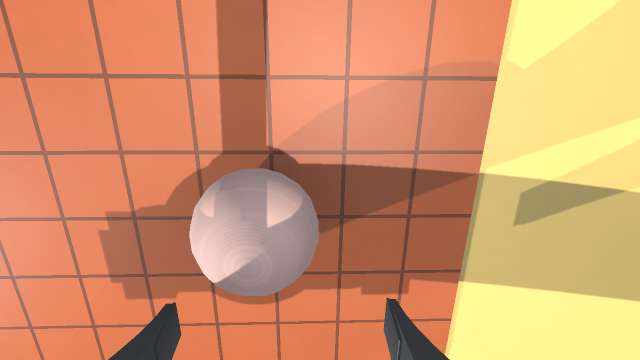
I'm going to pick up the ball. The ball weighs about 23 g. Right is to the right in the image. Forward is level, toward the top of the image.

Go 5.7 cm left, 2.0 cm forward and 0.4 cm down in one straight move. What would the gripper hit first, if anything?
The ball
